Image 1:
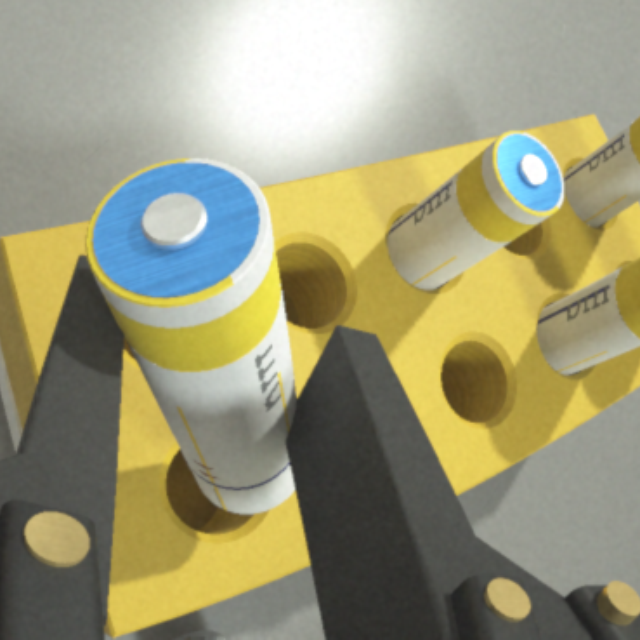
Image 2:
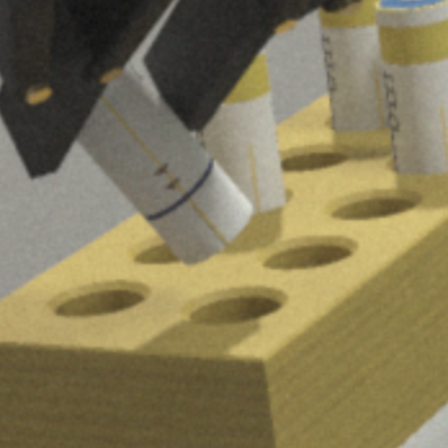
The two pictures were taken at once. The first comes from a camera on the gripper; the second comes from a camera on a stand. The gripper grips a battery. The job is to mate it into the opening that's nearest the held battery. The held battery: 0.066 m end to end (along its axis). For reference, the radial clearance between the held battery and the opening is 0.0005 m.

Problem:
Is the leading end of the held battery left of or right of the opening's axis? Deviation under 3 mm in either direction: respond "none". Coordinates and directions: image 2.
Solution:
none

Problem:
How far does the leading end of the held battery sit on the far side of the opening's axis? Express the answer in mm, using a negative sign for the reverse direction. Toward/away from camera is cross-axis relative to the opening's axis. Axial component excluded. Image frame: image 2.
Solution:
2.1

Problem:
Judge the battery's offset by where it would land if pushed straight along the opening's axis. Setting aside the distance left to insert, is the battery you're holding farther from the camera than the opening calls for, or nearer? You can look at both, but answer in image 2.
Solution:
Farther

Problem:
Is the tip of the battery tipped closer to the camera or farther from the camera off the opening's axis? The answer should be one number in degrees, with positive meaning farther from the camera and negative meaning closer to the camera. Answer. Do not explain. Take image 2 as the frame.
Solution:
6.1

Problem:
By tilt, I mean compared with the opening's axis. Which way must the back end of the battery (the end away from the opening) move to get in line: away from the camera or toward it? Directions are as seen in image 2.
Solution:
Away from the camera

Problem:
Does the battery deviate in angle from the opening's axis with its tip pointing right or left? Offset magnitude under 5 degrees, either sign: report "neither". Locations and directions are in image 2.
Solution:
right

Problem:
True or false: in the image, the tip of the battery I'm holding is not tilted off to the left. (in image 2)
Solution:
True

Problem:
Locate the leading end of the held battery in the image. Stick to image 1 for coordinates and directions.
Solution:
(249, 463)

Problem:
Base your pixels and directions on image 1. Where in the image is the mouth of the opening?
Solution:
(218, 483)

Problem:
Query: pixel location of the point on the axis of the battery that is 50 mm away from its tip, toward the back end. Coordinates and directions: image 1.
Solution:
(201, 307)

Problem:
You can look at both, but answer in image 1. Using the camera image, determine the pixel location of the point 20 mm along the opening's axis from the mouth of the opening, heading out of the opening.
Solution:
(260, 474)

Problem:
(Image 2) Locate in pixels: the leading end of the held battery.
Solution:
(217, 234)

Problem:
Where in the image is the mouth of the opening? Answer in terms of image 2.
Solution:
(234, 305)

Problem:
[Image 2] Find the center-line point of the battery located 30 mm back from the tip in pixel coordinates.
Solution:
(125, 126)

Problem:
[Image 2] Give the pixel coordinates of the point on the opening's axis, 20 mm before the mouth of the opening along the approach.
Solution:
(220, 211)

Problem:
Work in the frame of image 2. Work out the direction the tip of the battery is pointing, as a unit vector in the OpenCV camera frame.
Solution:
[0.62, 0.72, 0.31]

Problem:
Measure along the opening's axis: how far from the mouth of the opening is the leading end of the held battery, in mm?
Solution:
14.6 mm

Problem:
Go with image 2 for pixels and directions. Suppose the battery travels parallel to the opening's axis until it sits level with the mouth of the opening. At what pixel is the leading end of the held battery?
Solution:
(227, 302)

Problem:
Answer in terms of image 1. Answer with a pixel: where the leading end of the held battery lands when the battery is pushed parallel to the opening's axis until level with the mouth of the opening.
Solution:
(220, 471)
